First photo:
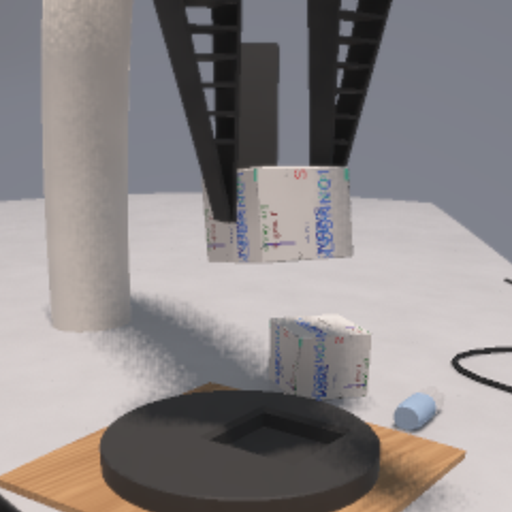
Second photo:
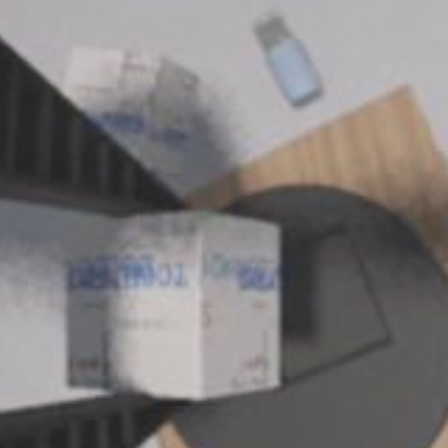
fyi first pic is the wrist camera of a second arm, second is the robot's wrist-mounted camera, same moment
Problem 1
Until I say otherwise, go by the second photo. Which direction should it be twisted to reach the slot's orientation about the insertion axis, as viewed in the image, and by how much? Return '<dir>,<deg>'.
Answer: counterclockwise,23.0
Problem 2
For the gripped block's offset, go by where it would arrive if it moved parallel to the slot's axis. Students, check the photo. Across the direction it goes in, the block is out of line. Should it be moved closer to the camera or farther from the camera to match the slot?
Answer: Closer
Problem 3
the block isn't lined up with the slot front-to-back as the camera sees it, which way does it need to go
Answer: forward, toward the camera
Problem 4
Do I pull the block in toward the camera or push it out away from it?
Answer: Pull it in toward the camera, 2.0 mm.
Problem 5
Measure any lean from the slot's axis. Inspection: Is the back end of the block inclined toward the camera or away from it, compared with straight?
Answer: The back end is inclined 8.4° away from the camera.
